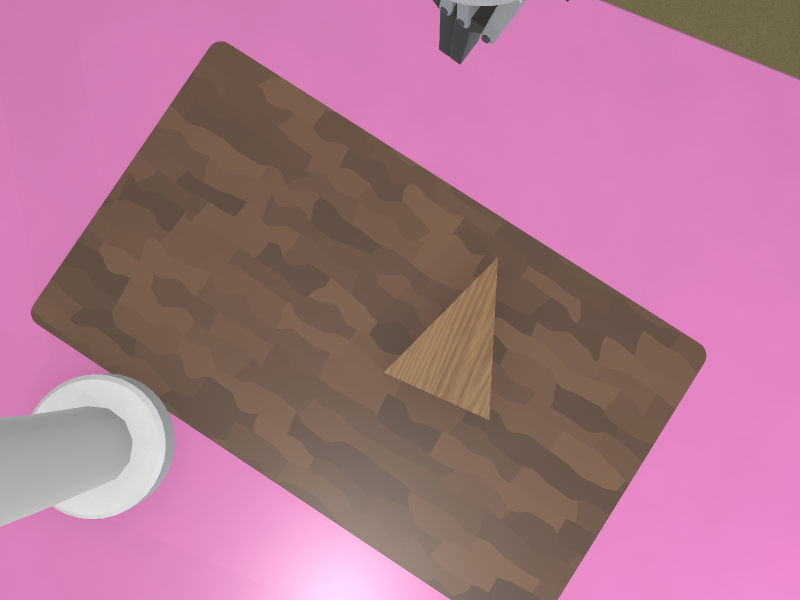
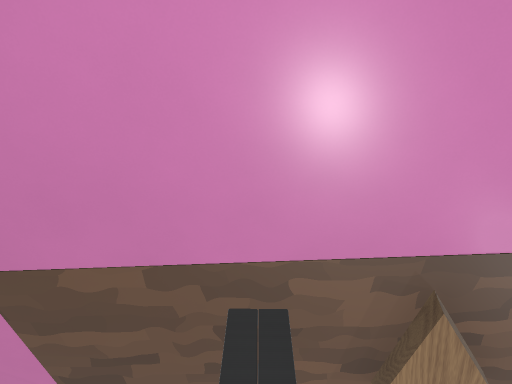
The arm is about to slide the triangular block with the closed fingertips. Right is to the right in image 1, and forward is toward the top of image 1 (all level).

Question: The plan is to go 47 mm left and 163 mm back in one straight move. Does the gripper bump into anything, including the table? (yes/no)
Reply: no
